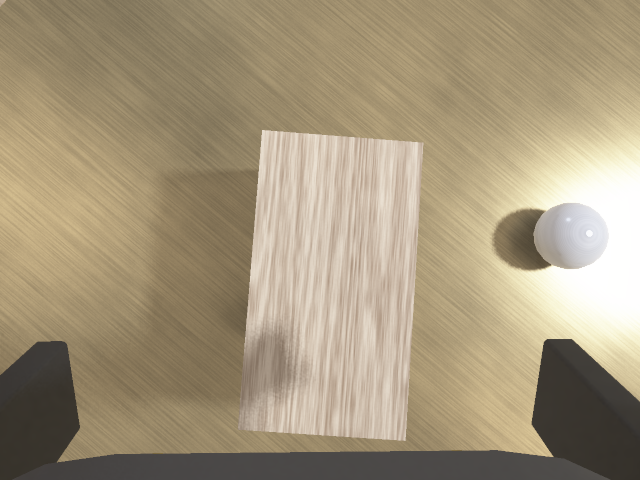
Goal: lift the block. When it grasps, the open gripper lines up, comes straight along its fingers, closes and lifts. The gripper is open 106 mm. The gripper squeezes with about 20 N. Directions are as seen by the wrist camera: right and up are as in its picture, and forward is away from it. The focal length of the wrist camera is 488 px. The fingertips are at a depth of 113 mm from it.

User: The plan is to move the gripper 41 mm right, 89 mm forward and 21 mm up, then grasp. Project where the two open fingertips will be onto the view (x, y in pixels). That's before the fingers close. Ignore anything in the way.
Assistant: (284, 269) and (539, 268)

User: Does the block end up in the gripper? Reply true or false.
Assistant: false
